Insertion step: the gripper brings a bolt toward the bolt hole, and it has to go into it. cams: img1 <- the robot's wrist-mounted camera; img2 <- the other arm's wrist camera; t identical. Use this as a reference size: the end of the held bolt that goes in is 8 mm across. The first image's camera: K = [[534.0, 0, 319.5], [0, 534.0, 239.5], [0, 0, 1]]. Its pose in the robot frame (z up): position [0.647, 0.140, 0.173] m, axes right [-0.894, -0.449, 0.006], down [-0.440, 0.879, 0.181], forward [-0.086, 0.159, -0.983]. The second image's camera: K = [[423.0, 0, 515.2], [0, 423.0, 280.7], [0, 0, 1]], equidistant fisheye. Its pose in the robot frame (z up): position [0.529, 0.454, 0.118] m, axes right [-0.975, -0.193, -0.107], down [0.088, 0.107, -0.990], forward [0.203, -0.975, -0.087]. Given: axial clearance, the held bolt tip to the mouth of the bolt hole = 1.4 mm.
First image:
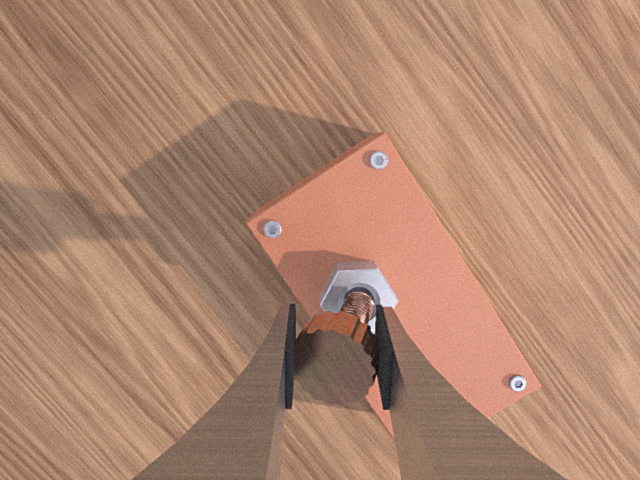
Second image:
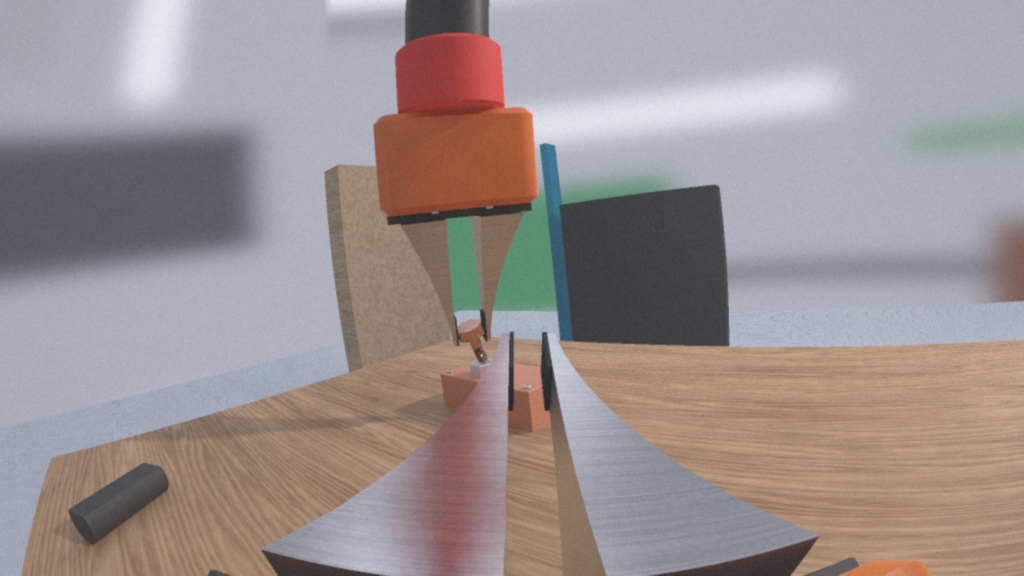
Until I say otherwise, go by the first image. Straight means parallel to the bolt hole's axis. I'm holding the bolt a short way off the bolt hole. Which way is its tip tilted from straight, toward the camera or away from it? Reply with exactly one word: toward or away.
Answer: toward
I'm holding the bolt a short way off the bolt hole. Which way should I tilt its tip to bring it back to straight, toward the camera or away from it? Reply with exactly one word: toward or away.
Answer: away
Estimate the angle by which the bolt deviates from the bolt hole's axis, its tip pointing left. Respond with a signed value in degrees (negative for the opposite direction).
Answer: -19
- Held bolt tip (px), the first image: (359, 304)
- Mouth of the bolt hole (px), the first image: (359, 303)
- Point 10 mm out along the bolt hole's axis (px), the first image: (362, 315)
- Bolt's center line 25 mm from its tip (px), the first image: (335, 357)
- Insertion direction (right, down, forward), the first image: [-0.01, -0.18, 0.98]
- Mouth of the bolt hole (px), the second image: (483, 361)
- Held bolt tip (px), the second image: (483, 359)
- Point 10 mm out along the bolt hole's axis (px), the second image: (481, 348)
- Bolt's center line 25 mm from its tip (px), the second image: (470, 330)
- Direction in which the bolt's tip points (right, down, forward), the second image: [0.32, 0.89, 0.34]
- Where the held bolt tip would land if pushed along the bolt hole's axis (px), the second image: (483, 361)
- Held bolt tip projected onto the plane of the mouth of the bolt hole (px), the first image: (359, 303)
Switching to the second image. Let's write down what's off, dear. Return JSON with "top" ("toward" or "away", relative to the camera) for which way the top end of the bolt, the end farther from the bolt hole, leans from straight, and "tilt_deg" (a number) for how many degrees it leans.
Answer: {"top": "toward", "tilt_deg": 14}
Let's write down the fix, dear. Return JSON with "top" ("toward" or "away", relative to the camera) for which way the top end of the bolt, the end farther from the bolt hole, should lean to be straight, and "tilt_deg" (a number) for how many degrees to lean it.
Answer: {"top": "away", "tilt_deg": 14}
